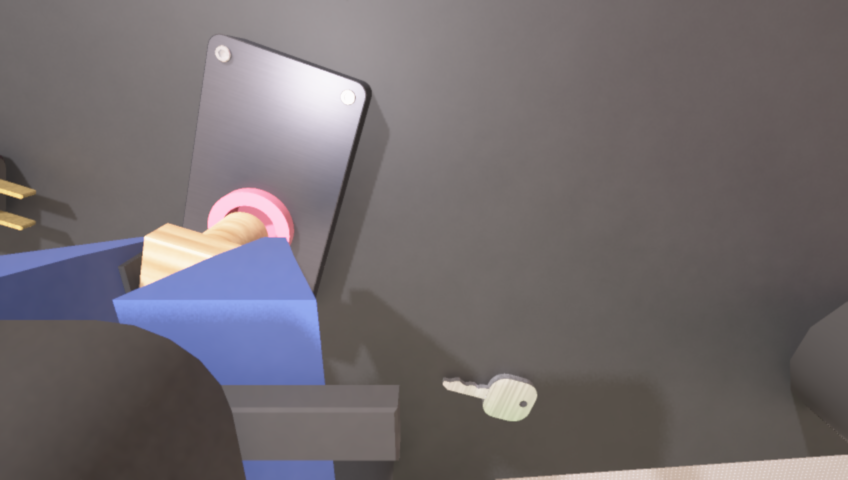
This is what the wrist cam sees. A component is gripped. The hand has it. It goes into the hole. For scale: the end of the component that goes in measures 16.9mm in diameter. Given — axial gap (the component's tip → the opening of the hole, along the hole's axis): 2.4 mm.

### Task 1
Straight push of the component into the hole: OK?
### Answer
Yes. It's lined up and straight, so slide it straight in.
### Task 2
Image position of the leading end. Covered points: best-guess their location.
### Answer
(246, 233)
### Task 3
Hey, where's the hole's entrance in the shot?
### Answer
(248, 231)
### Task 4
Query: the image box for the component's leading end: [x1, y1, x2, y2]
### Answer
[227, 216, 264, 250]
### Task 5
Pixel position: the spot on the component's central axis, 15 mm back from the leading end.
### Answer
(227, 250)
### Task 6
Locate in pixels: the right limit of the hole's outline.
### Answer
(275, 231)
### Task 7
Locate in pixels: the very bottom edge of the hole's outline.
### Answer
(252, 255)
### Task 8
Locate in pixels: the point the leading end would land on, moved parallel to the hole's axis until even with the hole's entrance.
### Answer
(248, 231)
